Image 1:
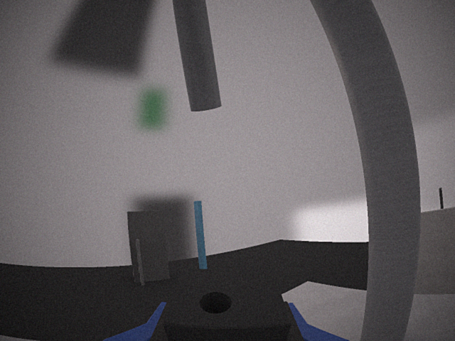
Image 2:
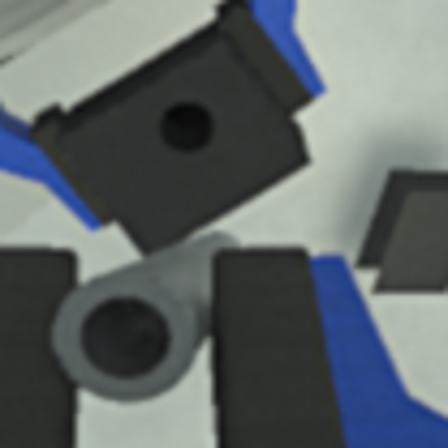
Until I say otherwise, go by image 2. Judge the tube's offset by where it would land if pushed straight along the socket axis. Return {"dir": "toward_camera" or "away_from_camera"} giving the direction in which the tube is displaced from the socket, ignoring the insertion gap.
{"dir": "away_from_camera"}
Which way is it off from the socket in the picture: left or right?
Right
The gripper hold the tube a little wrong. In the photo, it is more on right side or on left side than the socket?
Right side
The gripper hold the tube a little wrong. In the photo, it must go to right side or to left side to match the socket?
Left side
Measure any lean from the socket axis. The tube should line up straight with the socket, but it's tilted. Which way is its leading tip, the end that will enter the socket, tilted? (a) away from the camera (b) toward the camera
a
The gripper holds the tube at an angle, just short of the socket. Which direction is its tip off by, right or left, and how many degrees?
Right, 3 degrees
